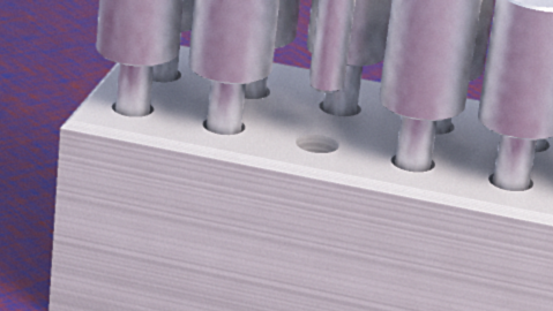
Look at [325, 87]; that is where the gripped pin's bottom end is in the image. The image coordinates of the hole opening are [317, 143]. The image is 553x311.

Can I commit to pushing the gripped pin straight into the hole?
Yes. It's lined up and straight, so push it straight in.
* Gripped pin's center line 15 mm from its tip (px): [333, 27]
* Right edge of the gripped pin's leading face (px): [338, 89]
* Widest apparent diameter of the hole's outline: 44 px
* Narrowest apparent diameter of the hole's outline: 18 px
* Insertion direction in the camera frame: [-0.04, 0.87, 0.50]
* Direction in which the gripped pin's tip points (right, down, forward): [-0.04, 0.87, 0.50]
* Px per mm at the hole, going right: 4.3
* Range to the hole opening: 56.2 cm
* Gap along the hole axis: 14.2 mm
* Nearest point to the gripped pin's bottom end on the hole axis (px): [324, 88]
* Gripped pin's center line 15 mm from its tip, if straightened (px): [333, 27]
